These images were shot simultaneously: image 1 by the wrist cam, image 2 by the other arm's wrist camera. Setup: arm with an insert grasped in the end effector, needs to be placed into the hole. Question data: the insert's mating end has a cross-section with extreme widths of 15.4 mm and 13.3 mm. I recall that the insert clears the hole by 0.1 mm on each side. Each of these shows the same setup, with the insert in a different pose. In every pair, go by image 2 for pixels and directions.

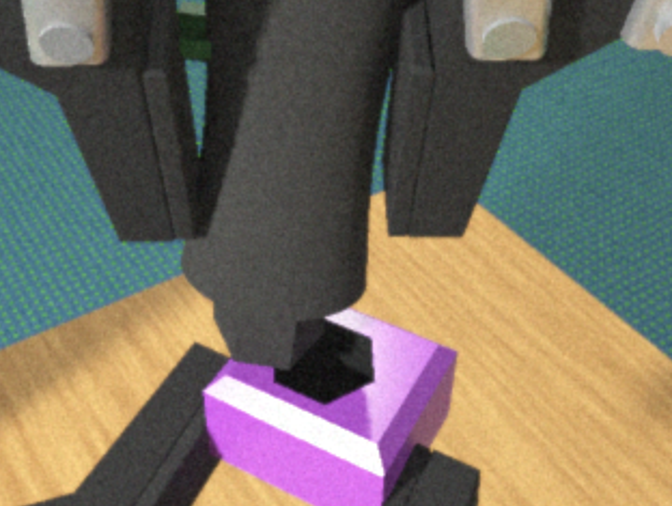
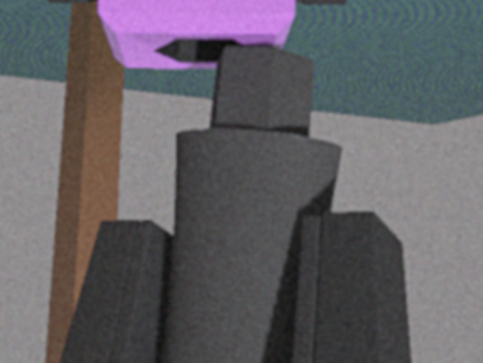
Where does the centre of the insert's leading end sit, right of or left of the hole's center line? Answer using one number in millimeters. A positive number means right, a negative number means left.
8.9

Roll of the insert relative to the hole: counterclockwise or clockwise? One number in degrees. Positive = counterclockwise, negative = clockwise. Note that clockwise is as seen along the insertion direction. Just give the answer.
24

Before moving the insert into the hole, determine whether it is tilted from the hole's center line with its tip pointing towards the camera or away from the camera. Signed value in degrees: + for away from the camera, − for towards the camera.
1

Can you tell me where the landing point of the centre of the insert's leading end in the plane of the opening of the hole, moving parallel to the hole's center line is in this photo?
[264, 51]

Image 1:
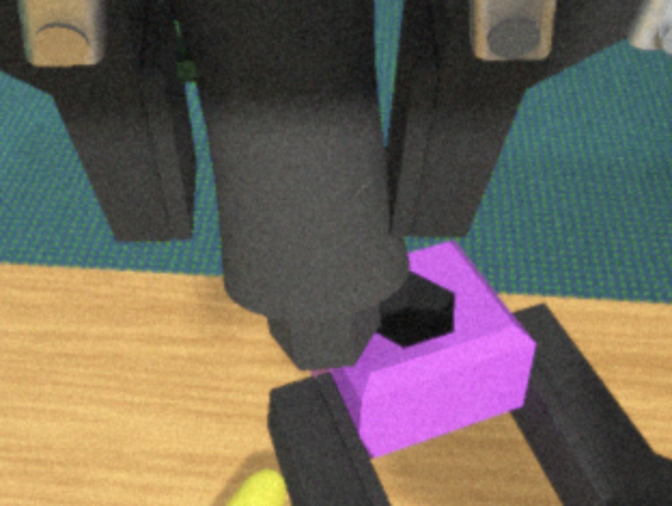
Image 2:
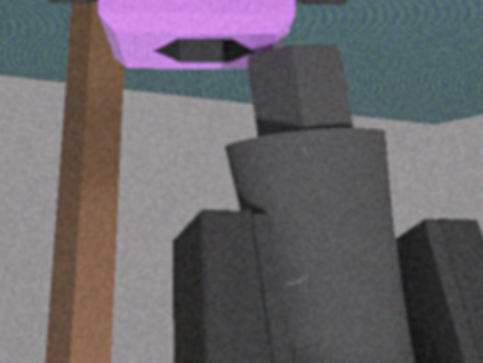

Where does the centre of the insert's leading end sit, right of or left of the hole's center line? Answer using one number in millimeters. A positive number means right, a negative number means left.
13.1

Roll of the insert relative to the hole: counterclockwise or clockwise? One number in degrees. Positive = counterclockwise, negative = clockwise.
-21

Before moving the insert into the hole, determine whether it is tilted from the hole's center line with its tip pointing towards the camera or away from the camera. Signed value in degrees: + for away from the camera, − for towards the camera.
-1

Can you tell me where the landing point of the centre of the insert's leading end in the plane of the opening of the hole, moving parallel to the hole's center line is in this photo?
[292, 50]

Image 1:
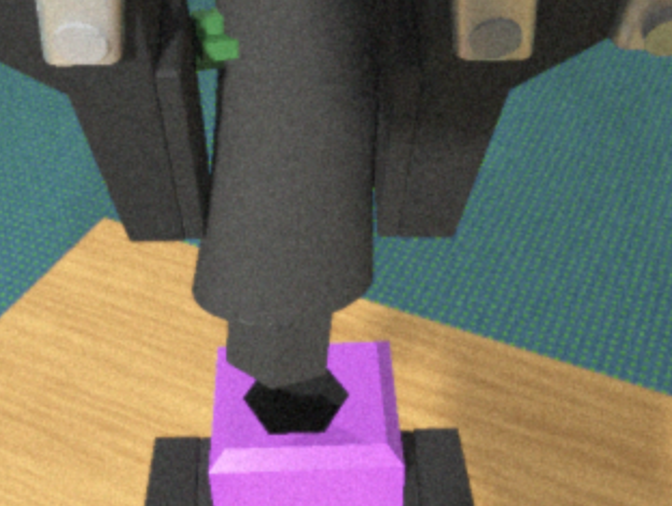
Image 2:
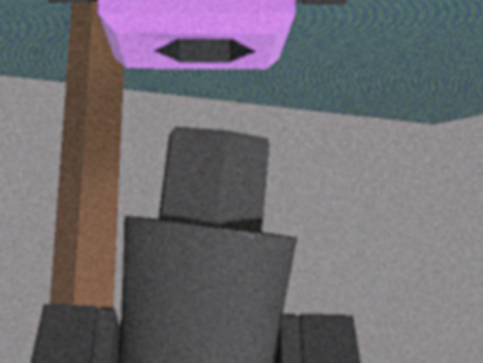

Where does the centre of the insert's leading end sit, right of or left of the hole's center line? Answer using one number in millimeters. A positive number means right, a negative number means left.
1.9

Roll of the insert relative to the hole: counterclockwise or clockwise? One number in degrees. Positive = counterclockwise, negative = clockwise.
23

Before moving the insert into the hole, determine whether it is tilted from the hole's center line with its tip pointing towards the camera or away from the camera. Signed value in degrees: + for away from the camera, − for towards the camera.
-5

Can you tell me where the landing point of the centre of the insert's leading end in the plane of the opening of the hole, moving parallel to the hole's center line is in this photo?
[218, 46]
